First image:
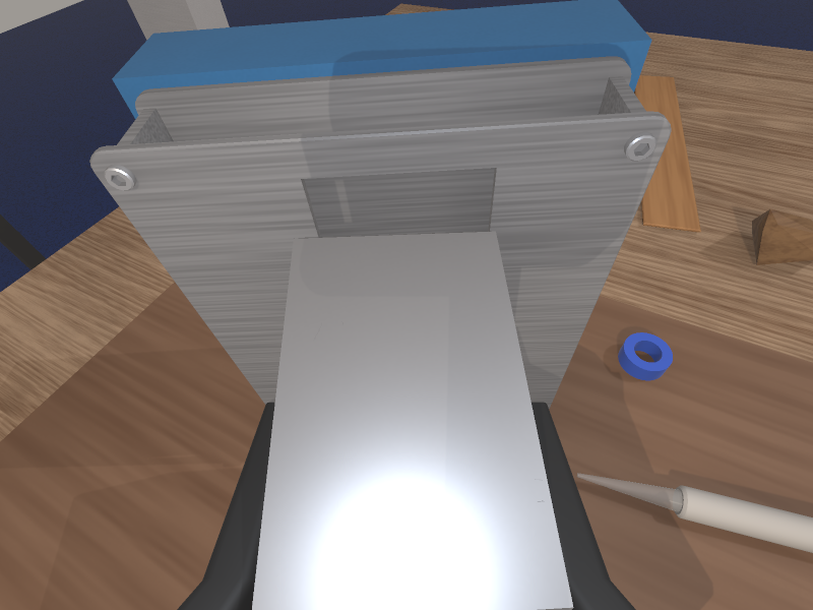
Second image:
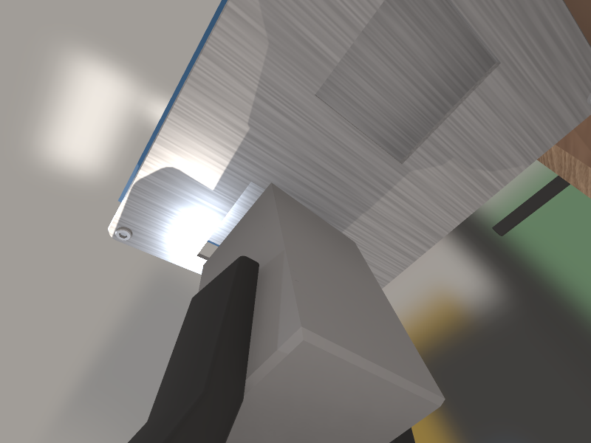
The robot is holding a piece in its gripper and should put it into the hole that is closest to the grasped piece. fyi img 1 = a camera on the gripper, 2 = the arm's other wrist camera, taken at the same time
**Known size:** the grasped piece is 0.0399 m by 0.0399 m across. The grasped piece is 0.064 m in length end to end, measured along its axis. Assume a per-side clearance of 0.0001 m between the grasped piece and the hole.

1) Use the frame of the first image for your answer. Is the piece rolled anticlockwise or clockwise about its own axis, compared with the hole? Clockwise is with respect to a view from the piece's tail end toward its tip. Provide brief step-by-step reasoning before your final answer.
Across its tip, its midline runs from (317, 289) to (475, 283)
Matched to the hole, that would run from (318, 292) to (475, 280)
So it's rolled about 4° clockwise
Final answer: clockwise

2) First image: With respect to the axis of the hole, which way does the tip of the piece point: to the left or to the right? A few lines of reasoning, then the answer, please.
Tip at (396, 286)
50 mm back along its center line: (407, 520)
If it were straight, that would be at (392, 515)
The difference has a component of 15.1 px to the right
At about 5.82 px/mm, that's 15.1 / 5.82 = 2.6 mm
Its tail end leans asin(2.6 / 50) = 3° that way, so its tip points to the left
Final answer: left

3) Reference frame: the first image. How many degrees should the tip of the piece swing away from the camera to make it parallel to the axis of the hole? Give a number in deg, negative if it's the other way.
7

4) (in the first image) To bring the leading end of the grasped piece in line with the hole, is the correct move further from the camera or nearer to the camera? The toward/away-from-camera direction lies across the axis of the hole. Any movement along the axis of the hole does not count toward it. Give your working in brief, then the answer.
The first image: tip at (396, 286), hole at (404, 244)
The second image: tip at (280, 251), hole at (266, 243)
Let g be the gap along the axis, d the offset away from the first image's camera, and s the offset to the right in the first image
s ≈ -1.7 mm
In the first image it looks 9.8 mm out along the axis: 0.69 g + 0.72 d + 0.01 s = 9.8
In the second image it looks 3.2 mm out along the axis: 0.64 g - 0.58 d - 0.51 s = 3.2
Solving: g = 8.6 mm, d = 5.4 mm
Final answer: nearer

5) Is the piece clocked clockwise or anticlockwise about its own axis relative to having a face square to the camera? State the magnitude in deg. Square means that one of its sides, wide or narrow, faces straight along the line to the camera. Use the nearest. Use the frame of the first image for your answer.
clockwise, 1 deg

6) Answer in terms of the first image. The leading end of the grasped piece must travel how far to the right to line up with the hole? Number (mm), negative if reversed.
1.7

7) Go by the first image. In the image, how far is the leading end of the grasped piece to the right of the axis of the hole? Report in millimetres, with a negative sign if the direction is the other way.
-1.7
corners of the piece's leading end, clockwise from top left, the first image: (301, 237), (488, 231), (465, 322), (329, 327)
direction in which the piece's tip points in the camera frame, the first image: [-0.05, -0.85, 0.52]
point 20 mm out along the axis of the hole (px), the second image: (268, 280)
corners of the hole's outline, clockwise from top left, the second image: (251, 181), (336, 231), (278, 290), (196, 255)
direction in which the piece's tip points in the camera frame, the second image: [-0.14, -0.48, 0.87]
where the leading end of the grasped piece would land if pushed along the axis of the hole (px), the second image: (278, 237)
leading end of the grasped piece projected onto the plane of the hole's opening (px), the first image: (397, 260)

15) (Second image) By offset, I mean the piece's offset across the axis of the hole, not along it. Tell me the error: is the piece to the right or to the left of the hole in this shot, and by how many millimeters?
To the right, 5.0 millimeters
